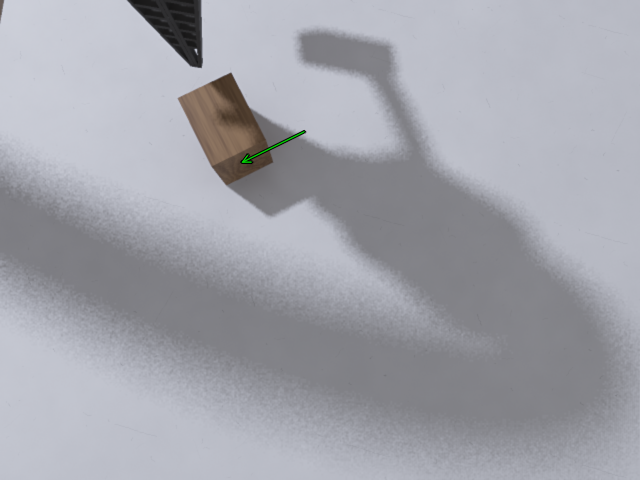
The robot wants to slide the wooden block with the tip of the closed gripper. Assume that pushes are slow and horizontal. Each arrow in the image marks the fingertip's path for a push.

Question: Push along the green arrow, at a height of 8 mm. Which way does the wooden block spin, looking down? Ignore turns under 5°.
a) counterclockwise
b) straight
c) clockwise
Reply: c
